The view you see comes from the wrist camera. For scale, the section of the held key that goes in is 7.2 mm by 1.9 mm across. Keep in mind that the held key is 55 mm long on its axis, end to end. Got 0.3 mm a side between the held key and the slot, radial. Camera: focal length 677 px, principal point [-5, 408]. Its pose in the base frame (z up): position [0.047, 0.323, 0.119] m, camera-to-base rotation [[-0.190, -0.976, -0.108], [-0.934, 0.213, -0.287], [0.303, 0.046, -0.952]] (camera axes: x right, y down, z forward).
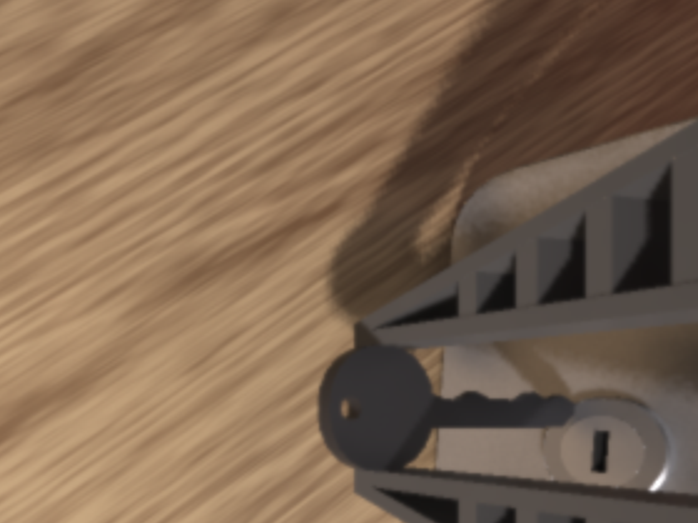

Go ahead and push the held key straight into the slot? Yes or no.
No. Swing the held key's tail end 2 degrees up in the image and 3 degrees closer to the camera, pivoting on its leading end. Roll it 3 degrees clockwise, as seen from its tail end. Shift the held key 8 mm down in the image and 5 mm closer to the camera. Then slide it straight in.

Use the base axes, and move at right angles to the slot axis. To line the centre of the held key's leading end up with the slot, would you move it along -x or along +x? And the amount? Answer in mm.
7 mm -x

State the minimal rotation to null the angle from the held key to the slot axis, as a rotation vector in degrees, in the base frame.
[3, -1, -2]

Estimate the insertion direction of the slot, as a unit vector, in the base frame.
[-0.25, -0.97, 0.00]
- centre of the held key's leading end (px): [568, 408]
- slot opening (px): [600, 451]
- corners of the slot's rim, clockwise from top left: [594, 430], [609, 431], [606, 473], [591, 471]
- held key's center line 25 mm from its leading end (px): [464, 408]
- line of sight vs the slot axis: 30 degrees
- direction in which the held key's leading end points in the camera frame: [0.97, 0.00, 0.25]
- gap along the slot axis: 0 mm
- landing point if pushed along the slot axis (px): [569, 408]
